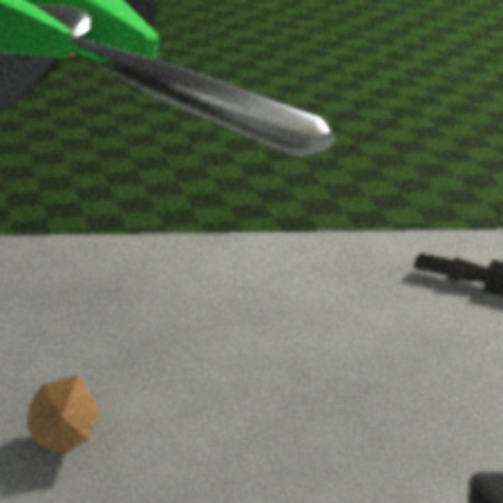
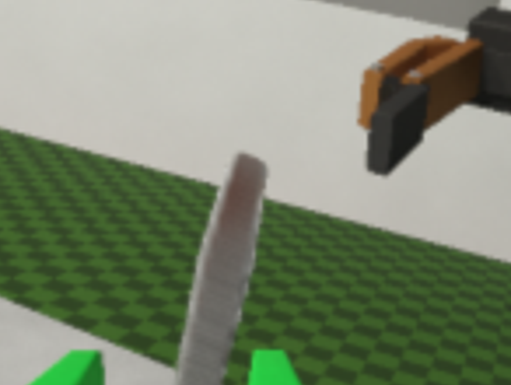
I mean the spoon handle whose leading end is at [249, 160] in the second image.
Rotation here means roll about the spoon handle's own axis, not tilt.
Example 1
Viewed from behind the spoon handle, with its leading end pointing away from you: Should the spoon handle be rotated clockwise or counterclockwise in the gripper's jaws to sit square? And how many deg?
counterclockwise, 23 degrees
